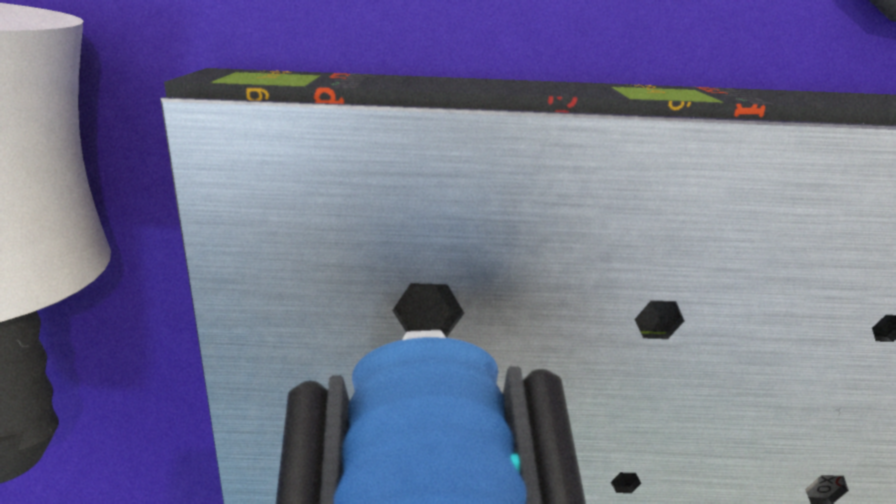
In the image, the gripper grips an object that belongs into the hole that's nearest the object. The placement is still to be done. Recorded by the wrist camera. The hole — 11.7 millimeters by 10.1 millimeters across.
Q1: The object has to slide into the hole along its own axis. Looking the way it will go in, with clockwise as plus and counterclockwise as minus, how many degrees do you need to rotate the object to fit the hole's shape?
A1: +3.2°
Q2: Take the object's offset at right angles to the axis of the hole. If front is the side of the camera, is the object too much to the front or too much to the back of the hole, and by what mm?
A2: Too much to the back, 3 mm.
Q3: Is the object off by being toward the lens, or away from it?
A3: Away from the lens, 3 mm.
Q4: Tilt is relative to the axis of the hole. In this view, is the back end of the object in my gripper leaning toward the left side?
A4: No
